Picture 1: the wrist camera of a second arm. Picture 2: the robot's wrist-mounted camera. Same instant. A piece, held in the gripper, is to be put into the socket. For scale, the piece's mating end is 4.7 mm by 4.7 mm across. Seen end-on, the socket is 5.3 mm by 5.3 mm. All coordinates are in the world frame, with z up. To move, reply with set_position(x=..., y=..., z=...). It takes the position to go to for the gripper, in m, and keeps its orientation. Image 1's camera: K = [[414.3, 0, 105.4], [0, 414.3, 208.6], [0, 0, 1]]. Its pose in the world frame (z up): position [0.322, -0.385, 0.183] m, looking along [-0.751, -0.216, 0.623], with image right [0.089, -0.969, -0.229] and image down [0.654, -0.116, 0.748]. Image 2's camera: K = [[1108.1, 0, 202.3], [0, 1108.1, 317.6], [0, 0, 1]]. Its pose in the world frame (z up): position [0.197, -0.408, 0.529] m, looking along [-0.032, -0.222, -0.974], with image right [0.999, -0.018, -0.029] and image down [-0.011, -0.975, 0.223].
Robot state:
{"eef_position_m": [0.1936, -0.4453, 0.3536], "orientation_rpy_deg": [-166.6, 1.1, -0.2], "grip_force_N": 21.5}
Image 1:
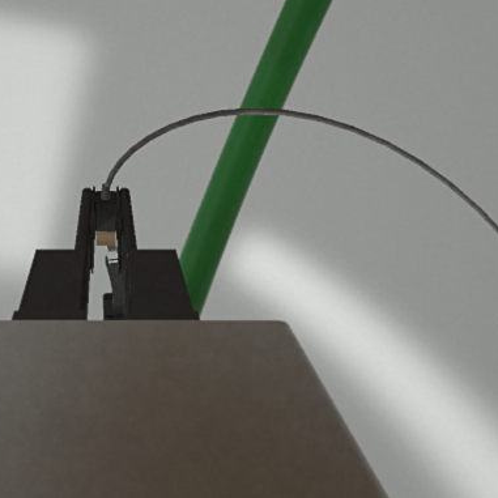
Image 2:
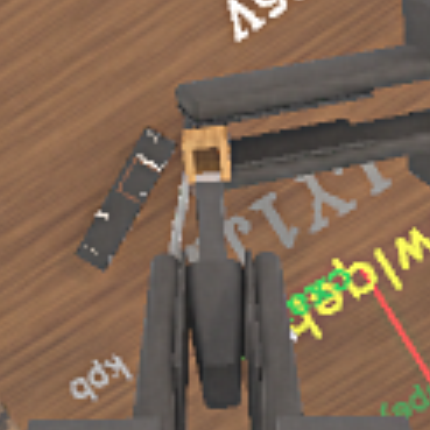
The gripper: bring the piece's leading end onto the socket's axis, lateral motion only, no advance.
set_position(x=0.1933, y=-0.4429, z=0.3542)
